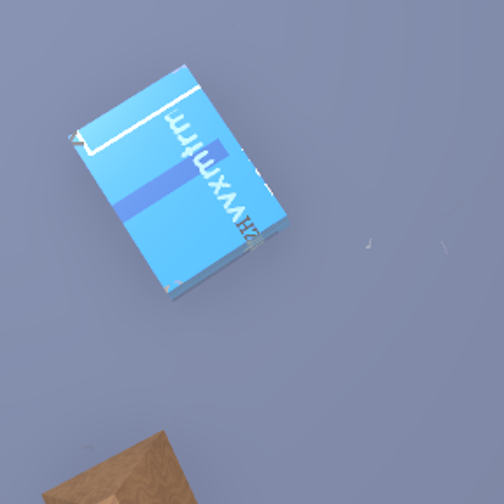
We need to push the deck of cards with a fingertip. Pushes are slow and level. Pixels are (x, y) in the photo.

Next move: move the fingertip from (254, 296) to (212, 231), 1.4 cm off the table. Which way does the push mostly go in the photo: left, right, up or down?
up

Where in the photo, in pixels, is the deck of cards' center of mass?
(179, 181)

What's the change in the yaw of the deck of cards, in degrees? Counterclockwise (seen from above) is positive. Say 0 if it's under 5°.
0
